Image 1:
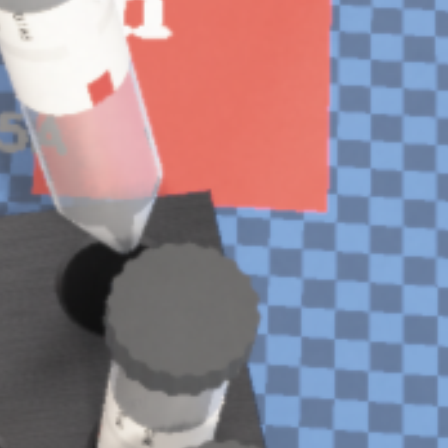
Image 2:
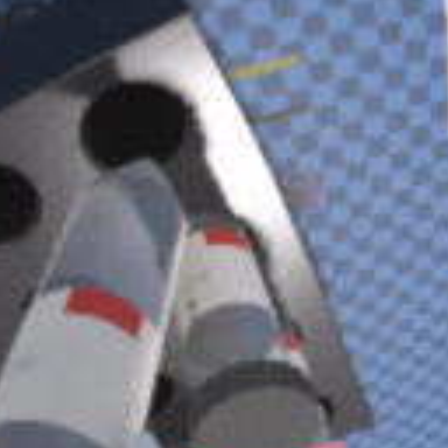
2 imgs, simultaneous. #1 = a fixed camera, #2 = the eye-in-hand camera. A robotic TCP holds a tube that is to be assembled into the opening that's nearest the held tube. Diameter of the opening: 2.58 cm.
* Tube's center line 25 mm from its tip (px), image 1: (102, 170)
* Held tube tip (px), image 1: (125, 241)
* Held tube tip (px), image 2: (146, 170)
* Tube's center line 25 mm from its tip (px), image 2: (126, 232)
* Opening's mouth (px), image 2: (136, 132)
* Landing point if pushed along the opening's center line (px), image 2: (136, 131)
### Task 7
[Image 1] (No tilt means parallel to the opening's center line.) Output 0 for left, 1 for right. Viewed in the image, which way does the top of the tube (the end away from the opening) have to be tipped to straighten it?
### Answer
1
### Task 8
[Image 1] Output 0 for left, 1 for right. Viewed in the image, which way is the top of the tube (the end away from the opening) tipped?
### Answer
0
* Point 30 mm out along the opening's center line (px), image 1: (130, 213)
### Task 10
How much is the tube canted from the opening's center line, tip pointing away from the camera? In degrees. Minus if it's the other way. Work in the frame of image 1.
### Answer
-3.7
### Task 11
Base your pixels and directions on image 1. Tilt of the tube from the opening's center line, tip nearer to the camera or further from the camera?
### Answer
Nearer
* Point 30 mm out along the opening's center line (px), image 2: (153, 199)
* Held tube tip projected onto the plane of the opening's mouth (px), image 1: (118, 283)
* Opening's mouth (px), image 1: (118, 284)
